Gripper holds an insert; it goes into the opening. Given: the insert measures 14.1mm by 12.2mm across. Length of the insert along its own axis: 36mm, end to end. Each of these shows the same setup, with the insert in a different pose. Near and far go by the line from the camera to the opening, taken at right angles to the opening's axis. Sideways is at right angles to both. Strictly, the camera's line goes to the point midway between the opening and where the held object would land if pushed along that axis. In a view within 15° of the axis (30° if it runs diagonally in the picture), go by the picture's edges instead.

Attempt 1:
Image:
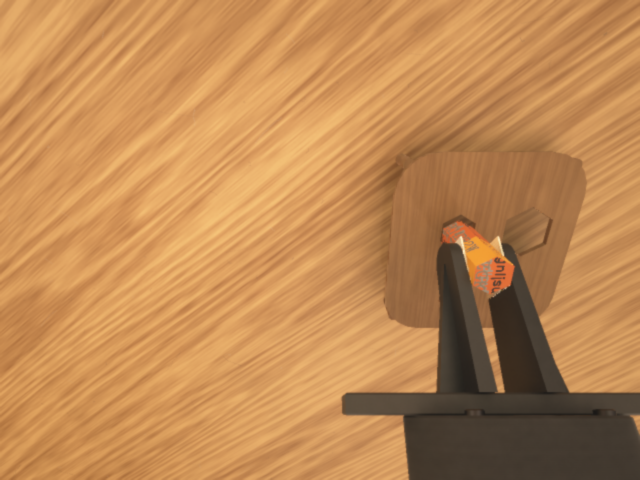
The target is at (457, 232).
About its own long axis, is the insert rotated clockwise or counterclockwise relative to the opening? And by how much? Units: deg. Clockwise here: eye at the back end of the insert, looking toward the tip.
Counterclockwise, 2 deg
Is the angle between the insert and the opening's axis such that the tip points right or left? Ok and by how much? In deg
Right, 2 deg
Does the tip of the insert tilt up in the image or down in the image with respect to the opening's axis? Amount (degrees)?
0 deg
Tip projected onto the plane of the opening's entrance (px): (453, 232)
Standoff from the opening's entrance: 4.0 mm

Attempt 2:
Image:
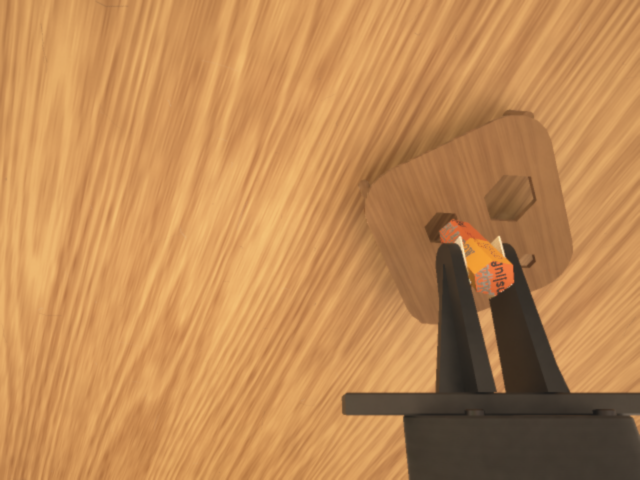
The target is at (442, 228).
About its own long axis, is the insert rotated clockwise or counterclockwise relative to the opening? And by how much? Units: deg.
Clockwise, 9 deg
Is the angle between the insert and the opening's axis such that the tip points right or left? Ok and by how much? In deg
0 deg
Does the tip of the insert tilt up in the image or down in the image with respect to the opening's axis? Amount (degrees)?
Up, 2 deg
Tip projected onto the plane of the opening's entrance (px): (449, 228)
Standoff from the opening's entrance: 6.8 mm

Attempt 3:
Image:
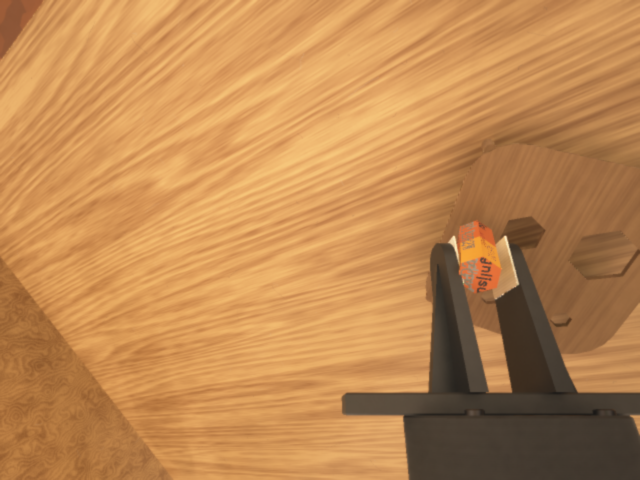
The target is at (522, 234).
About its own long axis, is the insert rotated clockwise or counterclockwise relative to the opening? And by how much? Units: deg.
Counterclockwise, 10 deg
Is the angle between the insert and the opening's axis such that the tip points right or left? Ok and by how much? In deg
0 deg
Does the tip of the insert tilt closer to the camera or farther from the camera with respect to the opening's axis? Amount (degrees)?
Farther, 1 deg
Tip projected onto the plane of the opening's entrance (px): (473, 232)
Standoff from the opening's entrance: 4.0 mm

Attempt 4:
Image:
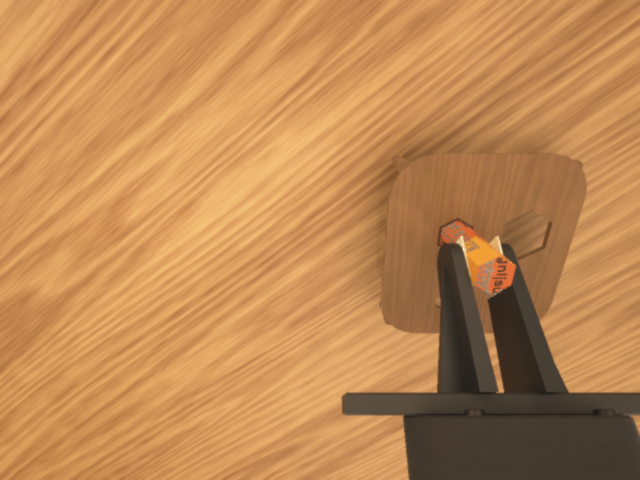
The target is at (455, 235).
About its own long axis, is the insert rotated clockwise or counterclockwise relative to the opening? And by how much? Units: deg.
0 deg
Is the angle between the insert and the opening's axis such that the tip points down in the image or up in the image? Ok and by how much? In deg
0 deg
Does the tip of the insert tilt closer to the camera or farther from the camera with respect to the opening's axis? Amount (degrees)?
0 deg
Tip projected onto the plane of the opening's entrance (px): (455, 235)
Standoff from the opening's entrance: 0.2 mm

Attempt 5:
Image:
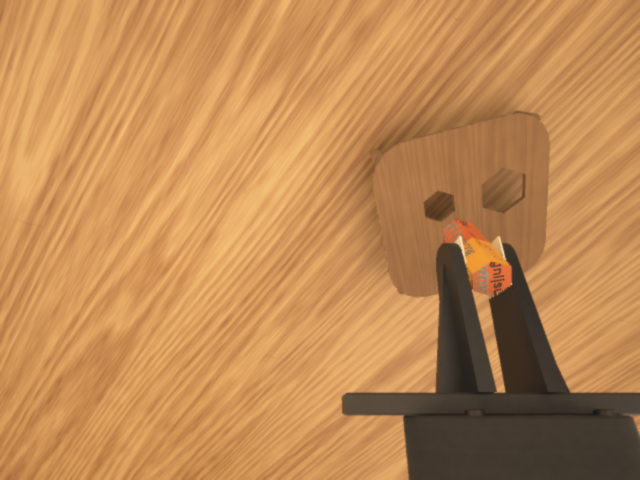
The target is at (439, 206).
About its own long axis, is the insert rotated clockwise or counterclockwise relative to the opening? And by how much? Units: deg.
0 deg
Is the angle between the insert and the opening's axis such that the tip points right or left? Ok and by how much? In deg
Right, 3 deg
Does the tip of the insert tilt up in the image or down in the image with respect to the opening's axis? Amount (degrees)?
Up, 1 deg
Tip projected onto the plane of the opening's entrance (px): (439, 214)
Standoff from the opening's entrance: 22.5 mm

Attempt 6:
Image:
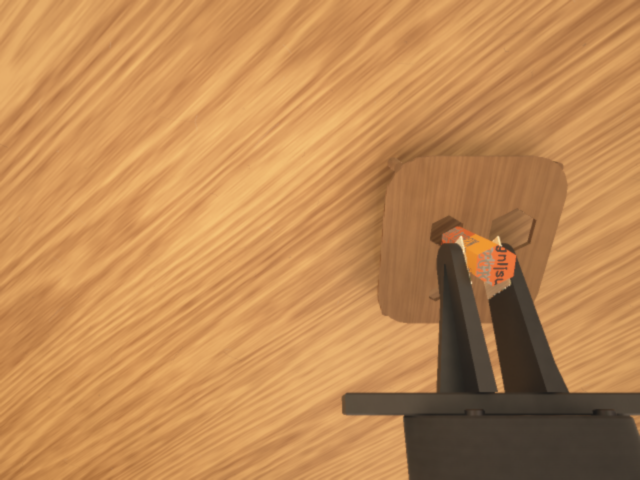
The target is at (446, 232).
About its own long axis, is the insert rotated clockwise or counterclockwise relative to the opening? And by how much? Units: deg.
0 deg
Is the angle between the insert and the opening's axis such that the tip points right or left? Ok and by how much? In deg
Right, 2 deg
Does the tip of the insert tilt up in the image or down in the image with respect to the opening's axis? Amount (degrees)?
Down, 10 deg
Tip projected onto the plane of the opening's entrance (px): (446, 232)
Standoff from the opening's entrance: 12.1 mm

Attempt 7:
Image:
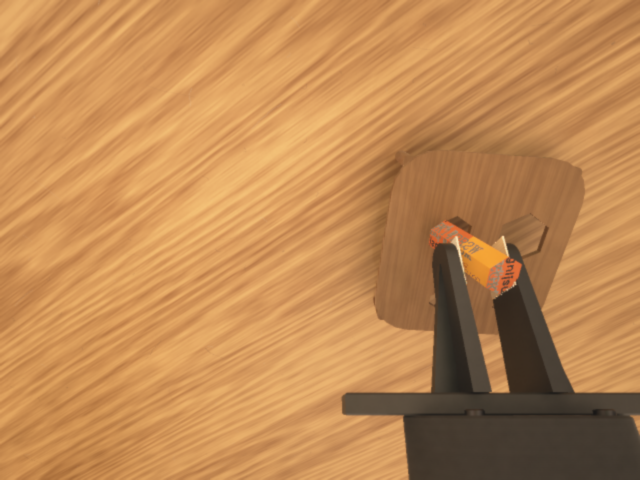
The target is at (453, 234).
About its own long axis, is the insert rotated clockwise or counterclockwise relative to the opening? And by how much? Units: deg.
Counterclockwise, 4 deg
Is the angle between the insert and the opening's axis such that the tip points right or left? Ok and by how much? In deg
Left, 14 deg
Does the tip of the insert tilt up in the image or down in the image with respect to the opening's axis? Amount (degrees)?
Up, 1 deg
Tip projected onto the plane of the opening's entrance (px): (441, 234)
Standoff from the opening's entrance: 1.7 mm
